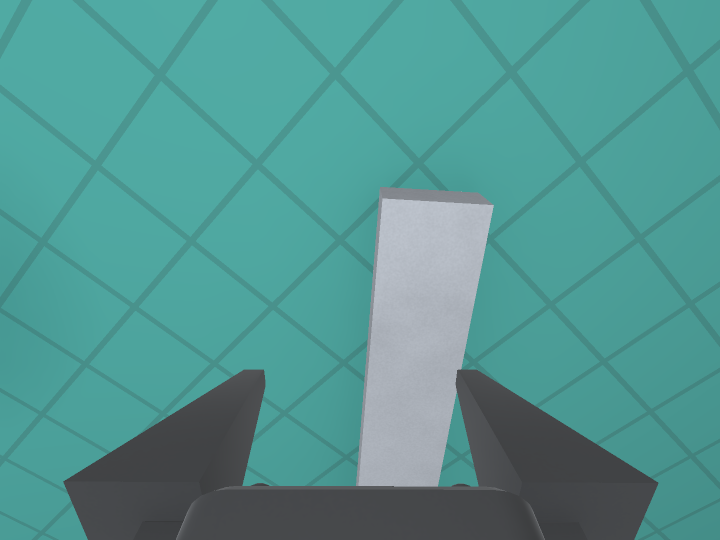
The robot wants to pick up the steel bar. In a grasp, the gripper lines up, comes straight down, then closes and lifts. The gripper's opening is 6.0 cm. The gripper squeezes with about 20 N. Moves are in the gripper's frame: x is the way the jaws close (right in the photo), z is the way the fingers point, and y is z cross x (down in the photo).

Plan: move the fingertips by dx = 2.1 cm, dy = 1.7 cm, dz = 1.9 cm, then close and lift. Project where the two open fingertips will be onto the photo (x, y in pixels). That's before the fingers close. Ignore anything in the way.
(336, 381) and (496, 381)

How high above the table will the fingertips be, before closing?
1.0 cm

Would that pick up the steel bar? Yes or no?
Yes

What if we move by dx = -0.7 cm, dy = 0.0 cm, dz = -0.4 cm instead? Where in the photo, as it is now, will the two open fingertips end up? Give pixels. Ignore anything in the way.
(239, 384) and (436, 385)

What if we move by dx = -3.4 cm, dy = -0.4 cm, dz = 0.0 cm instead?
(152, 365) and (346, 365)
